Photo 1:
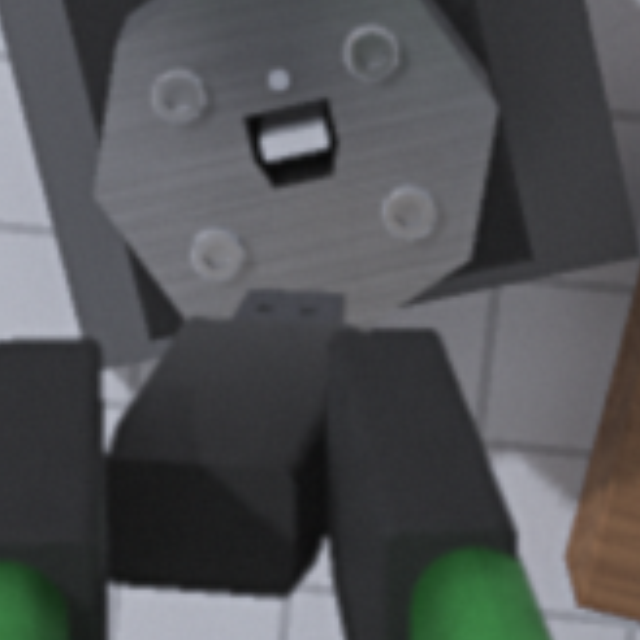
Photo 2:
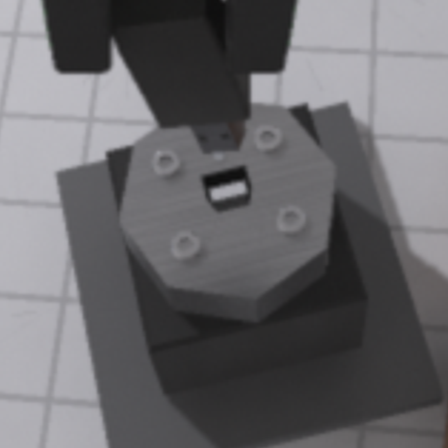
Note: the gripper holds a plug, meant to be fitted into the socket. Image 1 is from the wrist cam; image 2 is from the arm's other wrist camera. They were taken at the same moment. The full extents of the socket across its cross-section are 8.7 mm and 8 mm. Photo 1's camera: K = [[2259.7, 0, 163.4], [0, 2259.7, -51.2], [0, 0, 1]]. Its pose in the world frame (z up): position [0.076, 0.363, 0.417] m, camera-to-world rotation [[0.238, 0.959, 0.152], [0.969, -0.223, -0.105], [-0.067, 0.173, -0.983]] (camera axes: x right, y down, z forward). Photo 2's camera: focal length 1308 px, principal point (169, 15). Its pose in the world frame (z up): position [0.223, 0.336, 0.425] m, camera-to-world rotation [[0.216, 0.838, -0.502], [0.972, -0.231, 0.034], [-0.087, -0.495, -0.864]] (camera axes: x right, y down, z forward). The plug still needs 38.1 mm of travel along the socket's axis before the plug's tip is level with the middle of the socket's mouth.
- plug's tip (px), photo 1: (298, 332)
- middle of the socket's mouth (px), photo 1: (294, 145)
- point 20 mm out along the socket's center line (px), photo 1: (292, 202)
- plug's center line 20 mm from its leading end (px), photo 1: (255, 415)
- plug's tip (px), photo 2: (221, 131)
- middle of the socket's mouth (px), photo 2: (228, 189)
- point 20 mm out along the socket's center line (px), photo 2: (222, 144)
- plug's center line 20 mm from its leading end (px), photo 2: (193, 71)
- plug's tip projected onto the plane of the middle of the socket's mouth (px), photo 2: (232, 219)
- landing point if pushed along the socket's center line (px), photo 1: (301, 202)
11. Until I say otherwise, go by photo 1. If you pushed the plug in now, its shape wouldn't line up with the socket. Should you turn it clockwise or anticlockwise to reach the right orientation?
Turn it anticlockwise.
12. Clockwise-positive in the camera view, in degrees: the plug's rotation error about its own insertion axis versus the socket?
13°
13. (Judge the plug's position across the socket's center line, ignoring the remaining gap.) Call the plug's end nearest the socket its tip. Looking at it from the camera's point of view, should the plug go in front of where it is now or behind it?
front
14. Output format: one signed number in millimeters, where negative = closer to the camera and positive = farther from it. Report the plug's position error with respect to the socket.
6
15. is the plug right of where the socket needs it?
yes
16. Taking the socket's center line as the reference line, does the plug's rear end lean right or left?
left
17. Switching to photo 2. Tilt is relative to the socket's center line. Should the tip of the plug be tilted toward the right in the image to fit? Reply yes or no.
no
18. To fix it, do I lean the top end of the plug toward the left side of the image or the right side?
Right side
